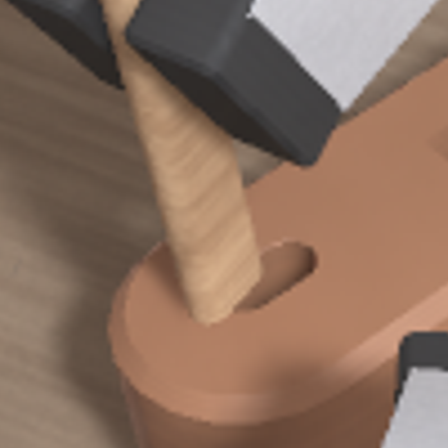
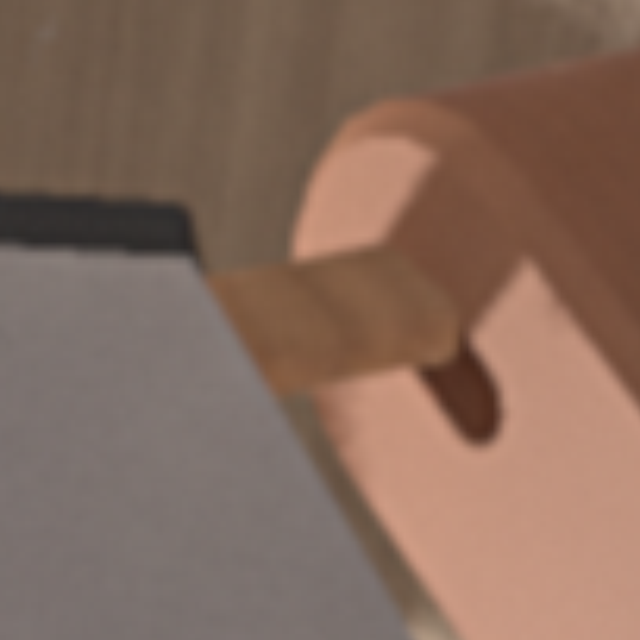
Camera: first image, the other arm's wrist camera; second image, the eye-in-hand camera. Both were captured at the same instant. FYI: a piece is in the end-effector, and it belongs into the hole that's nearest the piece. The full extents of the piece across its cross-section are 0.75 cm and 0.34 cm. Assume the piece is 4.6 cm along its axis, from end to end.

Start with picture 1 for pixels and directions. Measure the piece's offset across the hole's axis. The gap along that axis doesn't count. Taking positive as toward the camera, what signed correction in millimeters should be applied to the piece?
-0.9 mm
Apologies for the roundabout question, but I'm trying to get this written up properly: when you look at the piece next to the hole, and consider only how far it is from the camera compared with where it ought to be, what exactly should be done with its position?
Move it farther from the camera
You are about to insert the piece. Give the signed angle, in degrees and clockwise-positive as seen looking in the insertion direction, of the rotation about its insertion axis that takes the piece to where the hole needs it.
+16°
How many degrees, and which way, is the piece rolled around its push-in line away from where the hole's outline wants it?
16° counterclockwise.
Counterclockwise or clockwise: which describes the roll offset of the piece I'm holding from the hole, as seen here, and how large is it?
Counterclockwise, 16°.
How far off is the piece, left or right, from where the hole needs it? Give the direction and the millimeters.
3.4 mm left
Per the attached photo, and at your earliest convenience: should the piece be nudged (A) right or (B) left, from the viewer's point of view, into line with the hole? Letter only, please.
A
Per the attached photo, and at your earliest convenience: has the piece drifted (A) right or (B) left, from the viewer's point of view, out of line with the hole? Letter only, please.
B
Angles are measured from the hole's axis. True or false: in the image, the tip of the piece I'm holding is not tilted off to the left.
True
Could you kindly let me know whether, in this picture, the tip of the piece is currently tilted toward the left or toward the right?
The tip is tilted toward the right.
